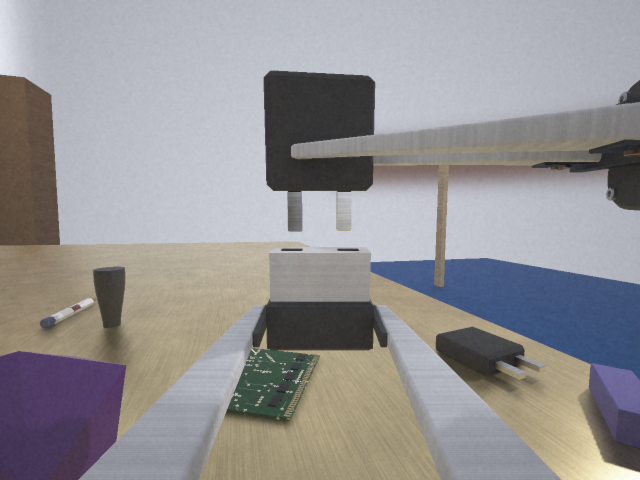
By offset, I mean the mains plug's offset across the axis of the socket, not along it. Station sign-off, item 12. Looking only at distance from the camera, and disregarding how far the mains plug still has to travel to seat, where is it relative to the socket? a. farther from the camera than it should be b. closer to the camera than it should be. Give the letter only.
a
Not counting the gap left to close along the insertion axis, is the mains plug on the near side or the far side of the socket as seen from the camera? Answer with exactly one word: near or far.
far
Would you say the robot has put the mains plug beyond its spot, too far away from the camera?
Yes
